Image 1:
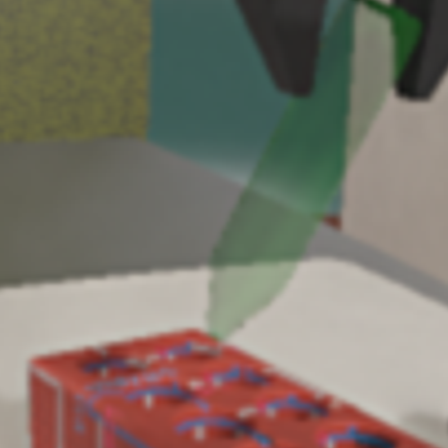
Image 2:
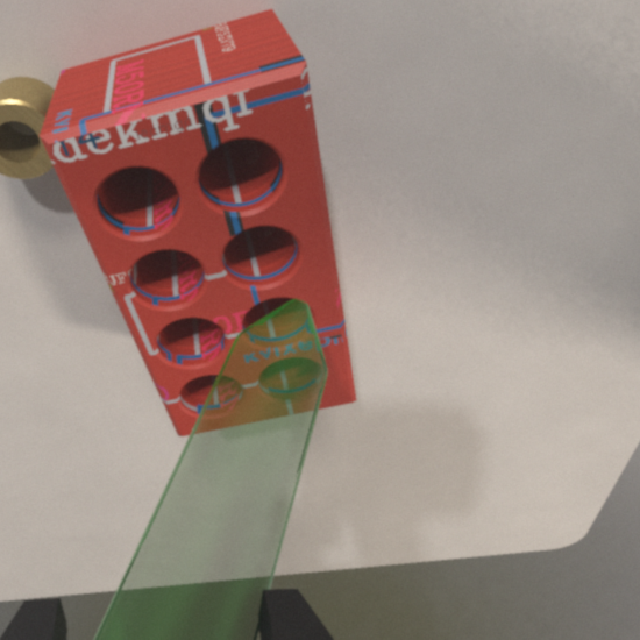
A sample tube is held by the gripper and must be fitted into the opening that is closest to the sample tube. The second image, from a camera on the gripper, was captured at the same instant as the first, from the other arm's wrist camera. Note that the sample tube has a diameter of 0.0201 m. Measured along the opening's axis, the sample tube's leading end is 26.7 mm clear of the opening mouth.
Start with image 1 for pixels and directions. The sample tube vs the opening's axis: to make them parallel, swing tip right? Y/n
Yes
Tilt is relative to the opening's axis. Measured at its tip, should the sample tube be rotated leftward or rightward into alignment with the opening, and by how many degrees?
Rightward, 24°
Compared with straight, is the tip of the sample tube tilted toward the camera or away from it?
The tip is tilted 8° toward the camera.
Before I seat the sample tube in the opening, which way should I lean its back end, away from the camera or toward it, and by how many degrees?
Toward the camera, by 8 degrees.
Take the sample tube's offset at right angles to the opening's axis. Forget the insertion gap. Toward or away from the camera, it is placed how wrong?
Too much toward the camera
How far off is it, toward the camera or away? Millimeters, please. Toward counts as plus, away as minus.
+8.0 mm
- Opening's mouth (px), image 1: (214, 422)
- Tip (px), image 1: (214, 337)
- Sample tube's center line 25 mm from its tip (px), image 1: (260, 248)
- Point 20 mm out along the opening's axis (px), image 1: (217, 351)
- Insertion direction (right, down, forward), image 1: [-0.04, 0.89, 0.45]
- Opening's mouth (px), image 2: (261, 259)
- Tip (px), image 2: (298, 307)
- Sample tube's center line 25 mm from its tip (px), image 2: (269, 386)
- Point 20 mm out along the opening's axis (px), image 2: (274, 310)
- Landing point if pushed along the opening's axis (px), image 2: (277, 237)
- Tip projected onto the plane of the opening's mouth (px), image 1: (210, 434)
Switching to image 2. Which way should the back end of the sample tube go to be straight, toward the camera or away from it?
Away from the camera, by 9°.
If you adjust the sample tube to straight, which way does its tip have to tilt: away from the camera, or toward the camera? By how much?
Toward the camera, 9 degrees
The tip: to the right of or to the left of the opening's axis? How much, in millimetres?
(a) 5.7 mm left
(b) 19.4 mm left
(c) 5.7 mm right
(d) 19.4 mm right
c
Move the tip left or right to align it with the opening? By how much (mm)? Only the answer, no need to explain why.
5.7 mm left
